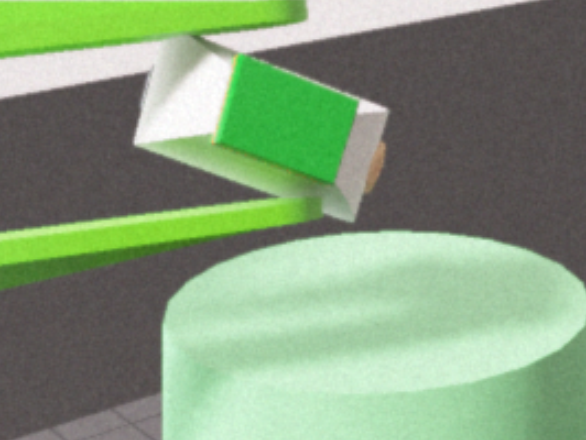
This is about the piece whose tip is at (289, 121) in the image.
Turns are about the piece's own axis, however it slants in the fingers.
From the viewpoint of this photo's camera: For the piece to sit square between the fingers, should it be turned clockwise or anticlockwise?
anticlockwise
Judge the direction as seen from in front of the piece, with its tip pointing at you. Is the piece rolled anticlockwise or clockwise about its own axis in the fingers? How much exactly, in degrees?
24° clockwise
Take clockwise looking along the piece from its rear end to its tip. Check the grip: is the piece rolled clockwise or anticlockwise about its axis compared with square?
anticlockwise
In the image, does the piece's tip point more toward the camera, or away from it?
toward
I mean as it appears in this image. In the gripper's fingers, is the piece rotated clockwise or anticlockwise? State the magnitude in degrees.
24° clockwise
